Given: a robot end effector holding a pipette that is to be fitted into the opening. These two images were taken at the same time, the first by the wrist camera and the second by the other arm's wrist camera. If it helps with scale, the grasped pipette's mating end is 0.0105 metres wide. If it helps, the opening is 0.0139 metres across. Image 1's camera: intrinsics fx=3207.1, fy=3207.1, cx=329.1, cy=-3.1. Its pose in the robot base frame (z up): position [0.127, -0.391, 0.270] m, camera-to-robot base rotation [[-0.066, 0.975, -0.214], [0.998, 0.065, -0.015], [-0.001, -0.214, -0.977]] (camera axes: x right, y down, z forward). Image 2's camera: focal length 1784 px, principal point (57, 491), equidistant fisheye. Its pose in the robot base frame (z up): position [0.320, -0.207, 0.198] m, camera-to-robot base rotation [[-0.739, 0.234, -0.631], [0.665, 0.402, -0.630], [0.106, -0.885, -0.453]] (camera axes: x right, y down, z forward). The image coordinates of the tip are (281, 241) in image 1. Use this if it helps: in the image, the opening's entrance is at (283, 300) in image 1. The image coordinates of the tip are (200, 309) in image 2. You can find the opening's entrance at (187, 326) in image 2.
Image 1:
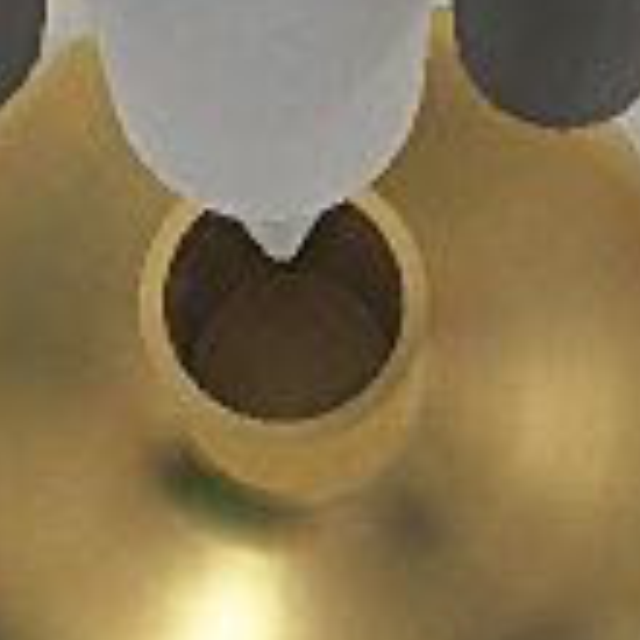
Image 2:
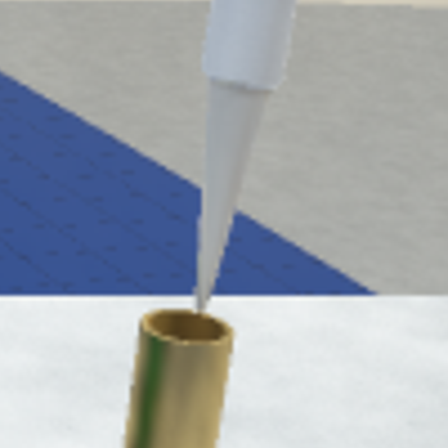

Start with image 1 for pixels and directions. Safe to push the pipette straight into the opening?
No. Tilt the pipette's upper end 3° down in the image, pivoting on its tip. Shift the pipette 3.1 mm down in the image. Then push it straight in.
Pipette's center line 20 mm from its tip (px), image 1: (275, 168)
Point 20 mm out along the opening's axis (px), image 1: (277, 253)
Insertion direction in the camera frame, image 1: [0.00, 0.21, 0.98]
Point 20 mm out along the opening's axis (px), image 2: (203, 216)
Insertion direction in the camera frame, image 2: [-0.11, 0.89, 0.45]
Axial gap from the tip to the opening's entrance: 2.6 mm
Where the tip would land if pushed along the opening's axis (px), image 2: (198, 322)
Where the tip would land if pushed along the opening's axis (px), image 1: (281, 247)

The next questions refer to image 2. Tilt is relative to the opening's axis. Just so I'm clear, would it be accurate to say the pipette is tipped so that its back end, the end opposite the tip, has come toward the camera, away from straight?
No

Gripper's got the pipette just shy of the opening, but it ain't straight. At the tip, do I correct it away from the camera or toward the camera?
Away
